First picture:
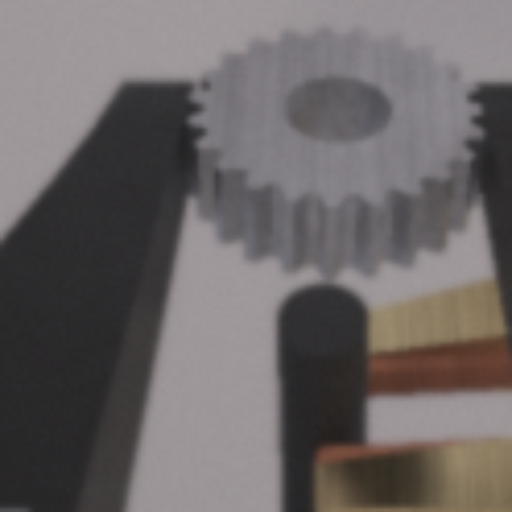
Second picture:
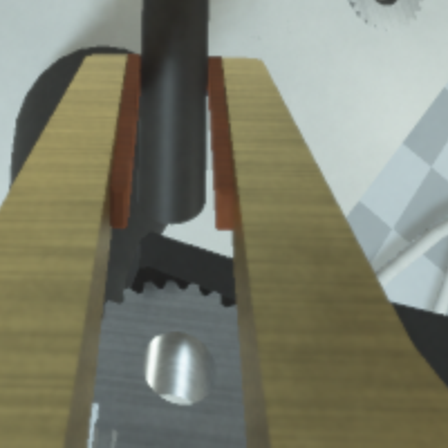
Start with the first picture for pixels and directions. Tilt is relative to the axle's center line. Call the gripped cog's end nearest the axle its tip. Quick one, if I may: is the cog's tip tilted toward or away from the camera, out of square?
Toward
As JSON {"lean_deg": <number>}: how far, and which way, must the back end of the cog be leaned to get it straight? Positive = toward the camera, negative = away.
{"lean_deg": 6}
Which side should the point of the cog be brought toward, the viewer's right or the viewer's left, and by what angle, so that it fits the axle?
The viewer's right, 2°
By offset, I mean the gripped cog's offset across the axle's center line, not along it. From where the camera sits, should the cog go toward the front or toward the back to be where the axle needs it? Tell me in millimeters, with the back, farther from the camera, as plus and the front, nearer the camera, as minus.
+1.5 mm
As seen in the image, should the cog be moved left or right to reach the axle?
Left
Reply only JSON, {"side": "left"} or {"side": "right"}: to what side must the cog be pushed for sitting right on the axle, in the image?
{"side": "left"}
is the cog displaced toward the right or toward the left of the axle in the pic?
toward the right
